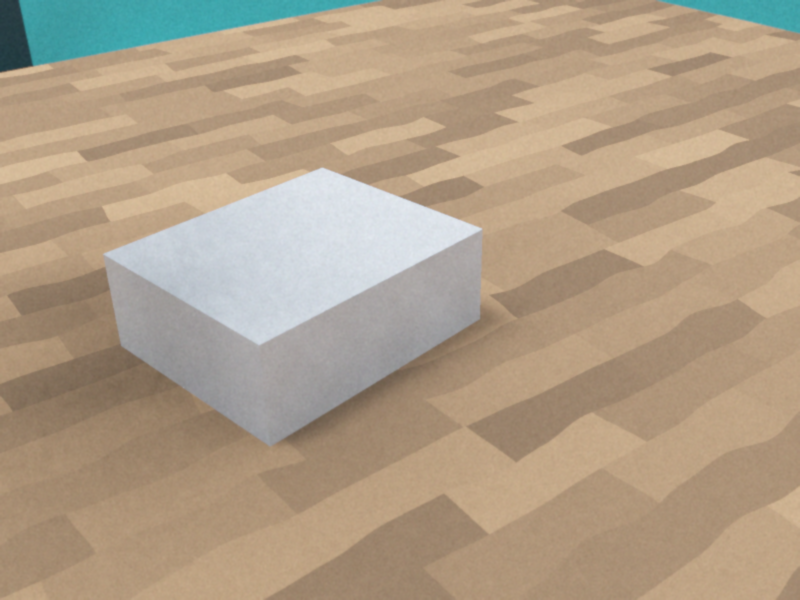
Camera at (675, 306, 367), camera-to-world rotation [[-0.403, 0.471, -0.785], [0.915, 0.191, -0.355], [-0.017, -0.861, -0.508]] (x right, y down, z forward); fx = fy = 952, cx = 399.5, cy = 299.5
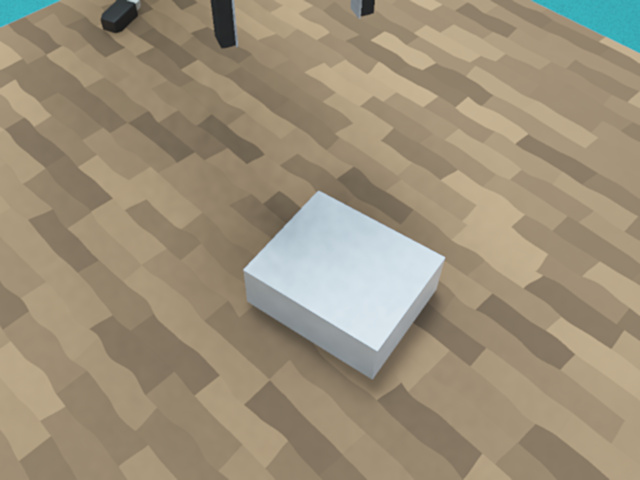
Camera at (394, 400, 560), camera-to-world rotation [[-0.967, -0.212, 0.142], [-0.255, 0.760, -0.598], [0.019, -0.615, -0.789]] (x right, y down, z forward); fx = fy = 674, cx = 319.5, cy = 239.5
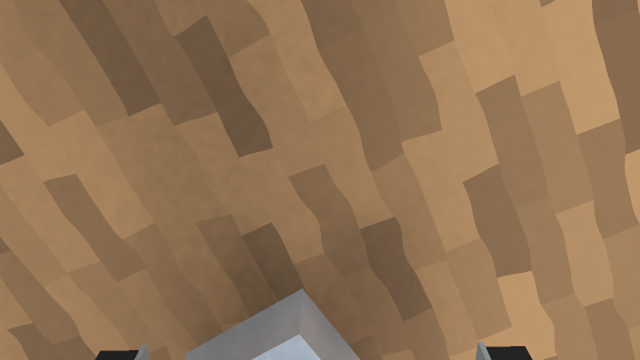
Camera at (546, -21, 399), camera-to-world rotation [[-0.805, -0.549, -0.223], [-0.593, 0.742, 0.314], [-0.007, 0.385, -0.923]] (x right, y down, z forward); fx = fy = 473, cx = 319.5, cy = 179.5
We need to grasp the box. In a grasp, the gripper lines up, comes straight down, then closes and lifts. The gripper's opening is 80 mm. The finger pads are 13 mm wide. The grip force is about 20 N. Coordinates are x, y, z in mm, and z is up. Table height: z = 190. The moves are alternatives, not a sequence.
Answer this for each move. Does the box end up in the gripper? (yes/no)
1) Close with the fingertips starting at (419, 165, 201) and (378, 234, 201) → no
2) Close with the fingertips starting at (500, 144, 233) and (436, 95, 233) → no
